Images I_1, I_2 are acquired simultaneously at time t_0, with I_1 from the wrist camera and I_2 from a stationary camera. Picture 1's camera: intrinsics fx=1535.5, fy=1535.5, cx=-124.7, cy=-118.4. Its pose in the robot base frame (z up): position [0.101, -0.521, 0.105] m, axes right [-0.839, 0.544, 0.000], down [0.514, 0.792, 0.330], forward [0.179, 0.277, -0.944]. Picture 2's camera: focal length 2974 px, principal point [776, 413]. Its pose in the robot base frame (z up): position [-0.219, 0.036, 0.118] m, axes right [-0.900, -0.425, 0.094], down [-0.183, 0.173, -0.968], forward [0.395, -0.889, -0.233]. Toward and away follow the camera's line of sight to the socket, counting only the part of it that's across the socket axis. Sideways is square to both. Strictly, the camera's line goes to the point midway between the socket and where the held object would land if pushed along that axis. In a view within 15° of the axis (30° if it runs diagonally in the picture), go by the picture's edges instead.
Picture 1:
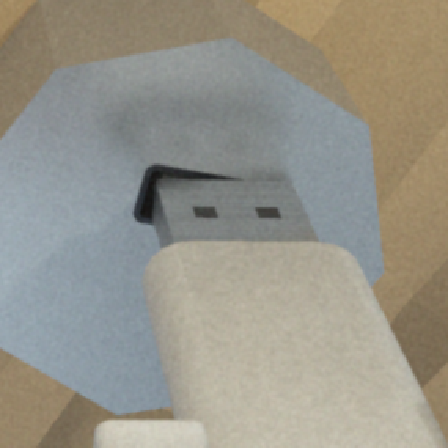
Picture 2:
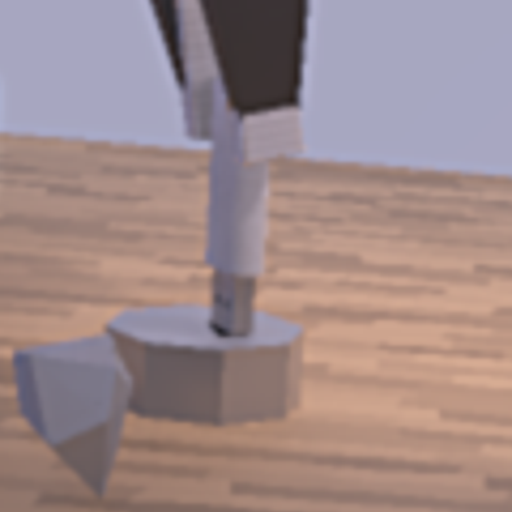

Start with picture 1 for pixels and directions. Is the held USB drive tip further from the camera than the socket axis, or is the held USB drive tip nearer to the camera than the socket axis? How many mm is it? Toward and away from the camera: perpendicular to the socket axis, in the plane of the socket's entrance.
0 mm
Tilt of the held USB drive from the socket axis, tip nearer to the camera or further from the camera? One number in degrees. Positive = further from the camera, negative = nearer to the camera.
1
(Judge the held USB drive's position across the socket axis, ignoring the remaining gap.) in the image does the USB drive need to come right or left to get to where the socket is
left
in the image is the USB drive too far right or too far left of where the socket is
too far right
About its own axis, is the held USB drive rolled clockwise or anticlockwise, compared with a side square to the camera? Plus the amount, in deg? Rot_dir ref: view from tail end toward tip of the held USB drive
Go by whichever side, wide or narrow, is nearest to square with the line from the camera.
clockwise, 22°
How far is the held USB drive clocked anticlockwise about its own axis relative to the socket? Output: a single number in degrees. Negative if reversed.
11
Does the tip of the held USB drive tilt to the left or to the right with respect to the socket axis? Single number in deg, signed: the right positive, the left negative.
1
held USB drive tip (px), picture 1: [221, 200]
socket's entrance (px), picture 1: [212, 205]
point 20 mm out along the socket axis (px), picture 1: [267, 343]
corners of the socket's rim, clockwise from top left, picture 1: [152, 169], [287, 193], [272, 240], [138, 216]
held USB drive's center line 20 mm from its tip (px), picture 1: [272, 338]
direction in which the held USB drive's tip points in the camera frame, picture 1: [0.02, -0.33, 0.95]
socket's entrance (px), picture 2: [227, 329]
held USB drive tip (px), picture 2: [231, 329]
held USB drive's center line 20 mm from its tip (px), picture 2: [236, 229]
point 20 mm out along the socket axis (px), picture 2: [232, 230]
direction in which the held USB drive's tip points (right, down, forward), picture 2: [-0.09, 0.97, 0.21]
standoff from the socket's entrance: 0 mm
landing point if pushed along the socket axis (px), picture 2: [231, 330]
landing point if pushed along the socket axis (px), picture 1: [221, 199]
